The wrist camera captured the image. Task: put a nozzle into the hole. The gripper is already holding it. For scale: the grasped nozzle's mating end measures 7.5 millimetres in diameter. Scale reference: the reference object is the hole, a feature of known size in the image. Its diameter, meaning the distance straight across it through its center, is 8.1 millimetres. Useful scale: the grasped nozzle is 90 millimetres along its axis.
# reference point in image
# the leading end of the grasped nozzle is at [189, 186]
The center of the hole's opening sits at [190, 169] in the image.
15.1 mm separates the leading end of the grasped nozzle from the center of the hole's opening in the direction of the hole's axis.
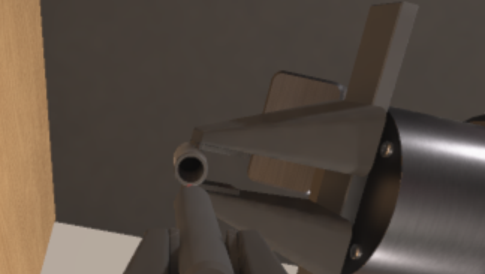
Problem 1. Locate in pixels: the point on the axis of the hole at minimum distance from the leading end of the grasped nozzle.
[191, 177]
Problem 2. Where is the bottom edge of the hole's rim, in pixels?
[190, 182]
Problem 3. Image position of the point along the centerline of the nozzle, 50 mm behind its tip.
[197, 228]
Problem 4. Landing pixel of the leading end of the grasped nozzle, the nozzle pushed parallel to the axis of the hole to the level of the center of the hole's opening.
[188, 178]
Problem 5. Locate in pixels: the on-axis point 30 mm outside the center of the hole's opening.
[192, 186]
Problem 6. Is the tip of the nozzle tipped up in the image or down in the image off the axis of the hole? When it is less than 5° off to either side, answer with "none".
none
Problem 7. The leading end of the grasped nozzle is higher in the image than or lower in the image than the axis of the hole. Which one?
lower
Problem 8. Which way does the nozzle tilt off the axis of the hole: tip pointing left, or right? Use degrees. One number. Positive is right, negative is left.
-1
